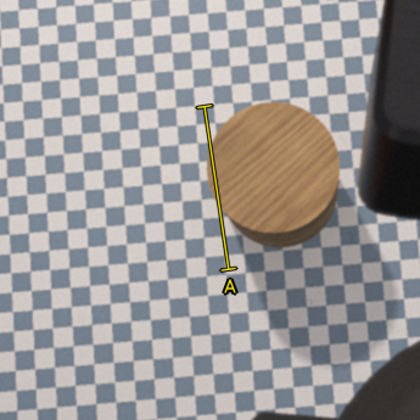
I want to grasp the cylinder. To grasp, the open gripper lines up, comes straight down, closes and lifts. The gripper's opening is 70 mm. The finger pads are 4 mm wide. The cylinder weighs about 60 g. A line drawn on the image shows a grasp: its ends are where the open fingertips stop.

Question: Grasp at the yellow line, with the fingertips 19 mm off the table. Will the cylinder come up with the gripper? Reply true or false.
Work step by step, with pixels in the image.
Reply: Open fingertips: [204, 106] and [228, 269]
Way in: clear.
The fingers overlap it by 30 mm from their tips.
They meet a corner or a slope.
That's too steep for friction to hold.
Answer: false
